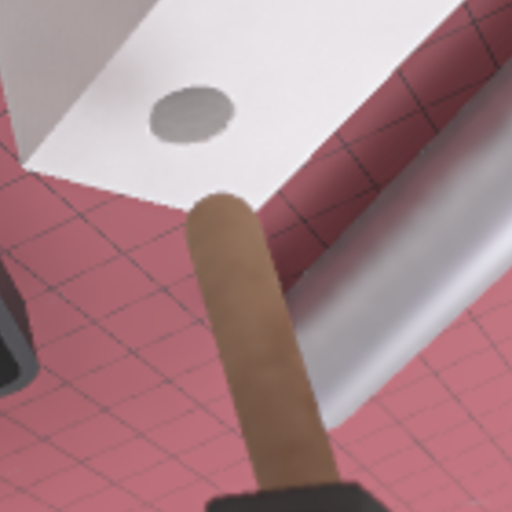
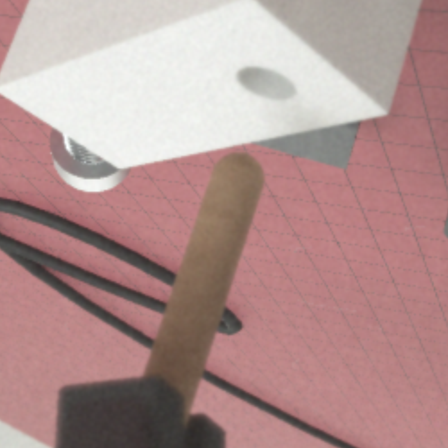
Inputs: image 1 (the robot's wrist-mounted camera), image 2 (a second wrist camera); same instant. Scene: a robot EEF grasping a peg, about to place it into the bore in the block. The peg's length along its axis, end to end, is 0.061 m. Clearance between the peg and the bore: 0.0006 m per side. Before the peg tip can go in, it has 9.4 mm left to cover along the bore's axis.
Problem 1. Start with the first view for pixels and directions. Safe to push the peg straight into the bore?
Yes. It's lined up and straight, so push it straight in.
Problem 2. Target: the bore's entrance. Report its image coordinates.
(191, 117)
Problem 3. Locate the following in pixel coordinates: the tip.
(213, 201)
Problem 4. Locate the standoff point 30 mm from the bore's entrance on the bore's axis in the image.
(280, 410)
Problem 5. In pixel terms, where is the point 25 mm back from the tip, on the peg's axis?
(292, 458)
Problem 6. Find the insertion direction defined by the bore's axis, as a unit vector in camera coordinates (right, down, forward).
[-0.31, -0.84, 0.45]
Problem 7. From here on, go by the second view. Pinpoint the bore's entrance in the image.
(266, 84)
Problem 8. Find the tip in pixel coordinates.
(245, 156)
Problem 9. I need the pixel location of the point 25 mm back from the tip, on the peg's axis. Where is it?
(180, 352)
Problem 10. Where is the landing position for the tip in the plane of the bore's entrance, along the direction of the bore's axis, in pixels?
(268, 87)
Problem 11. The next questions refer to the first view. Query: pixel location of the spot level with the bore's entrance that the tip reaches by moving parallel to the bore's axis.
(187, 115)
